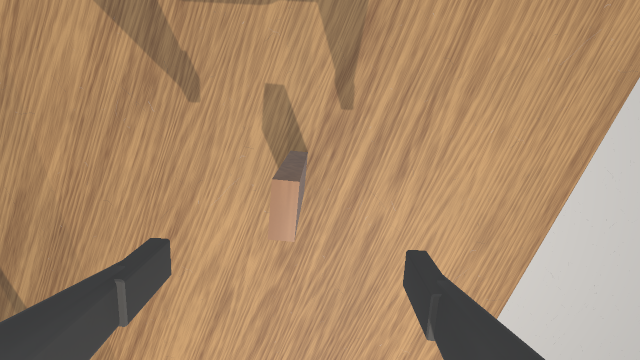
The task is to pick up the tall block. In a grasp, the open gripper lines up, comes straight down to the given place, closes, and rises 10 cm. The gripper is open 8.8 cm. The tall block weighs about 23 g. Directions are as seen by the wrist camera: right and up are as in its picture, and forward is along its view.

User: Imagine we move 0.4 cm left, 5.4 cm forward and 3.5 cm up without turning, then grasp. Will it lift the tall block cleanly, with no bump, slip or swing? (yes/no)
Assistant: yes

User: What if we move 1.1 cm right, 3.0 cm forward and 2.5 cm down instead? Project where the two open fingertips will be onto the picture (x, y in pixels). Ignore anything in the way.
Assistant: (221, 297) and (411, 305)

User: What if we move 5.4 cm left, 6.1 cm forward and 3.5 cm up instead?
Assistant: (120, 168) and (280, 176)

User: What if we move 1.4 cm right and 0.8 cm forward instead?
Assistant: (214, 252) and (434, 263)

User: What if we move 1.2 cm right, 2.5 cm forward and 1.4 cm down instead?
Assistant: (220, 277) and (416, 286)

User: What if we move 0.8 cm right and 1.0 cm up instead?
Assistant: (191, 231) and (424, 242)

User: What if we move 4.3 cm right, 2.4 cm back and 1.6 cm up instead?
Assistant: (278, 223) and (562, 237)
